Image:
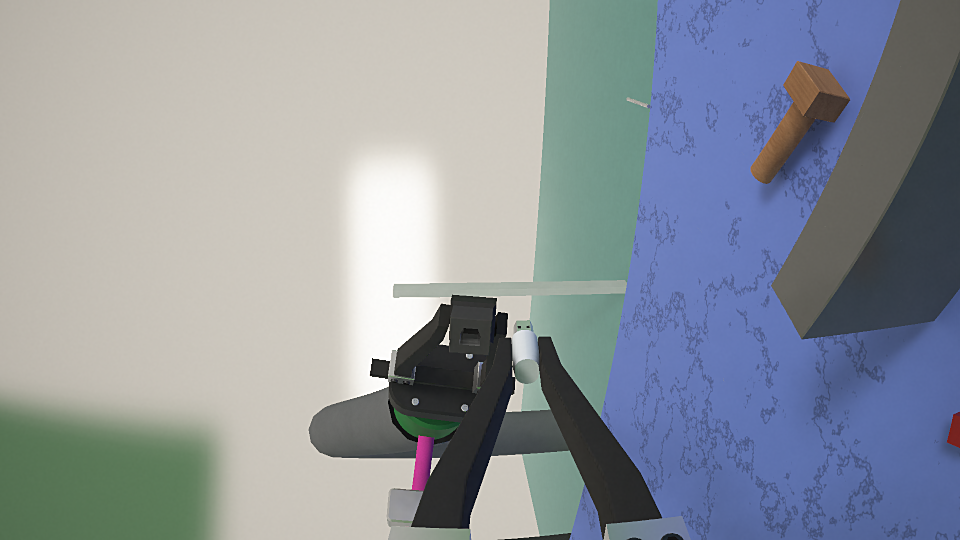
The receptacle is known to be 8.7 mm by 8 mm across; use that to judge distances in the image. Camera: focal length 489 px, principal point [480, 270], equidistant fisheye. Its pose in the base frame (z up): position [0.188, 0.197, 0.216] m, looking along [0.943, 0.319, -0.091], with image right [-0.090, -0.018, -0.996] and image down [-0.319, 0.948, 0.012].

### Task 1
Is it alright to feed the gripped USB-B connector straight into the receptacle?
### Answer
No. Tilt the gripped USB-B connector's rear end 5° towards the camera, pivoting on its tip. Twist it 6° clockwise, as seen from its rear end. Shift the gripped USB-B connector 22.2 mm left and 6.8 mm away from the camera. Then push it straight in.

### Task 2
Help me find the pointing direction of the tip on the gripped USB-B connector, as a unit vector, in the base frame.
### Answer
[0.99, -0.09, -0.12]

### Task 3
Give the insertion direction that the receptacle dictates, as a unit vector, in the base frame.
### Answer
[0.99, 0.00, -0.14]

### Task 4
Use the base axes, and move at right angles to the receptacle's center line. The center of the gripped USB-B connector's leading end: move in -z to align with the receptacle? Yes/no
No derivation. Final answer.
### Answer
No

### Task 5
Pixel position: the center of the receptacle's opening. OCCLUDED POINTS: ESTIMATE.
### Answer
[470, 337]

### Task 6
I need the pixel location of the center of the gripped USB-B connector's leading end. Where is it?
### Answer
[523, 327]

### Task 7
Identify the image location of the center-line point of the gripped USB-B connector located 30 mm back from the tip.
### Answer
[526, 369]

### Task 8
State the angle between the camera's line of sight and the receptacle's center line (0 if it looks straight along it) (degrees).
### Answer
27°

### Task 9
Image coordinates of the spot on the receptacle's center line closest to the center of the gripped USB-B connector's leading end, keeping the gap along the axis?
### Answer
[469, 339]

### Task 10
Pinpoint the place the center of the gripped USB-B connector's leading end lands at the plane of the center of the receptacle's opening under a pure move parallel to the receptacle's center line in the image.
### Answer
[522, 324]
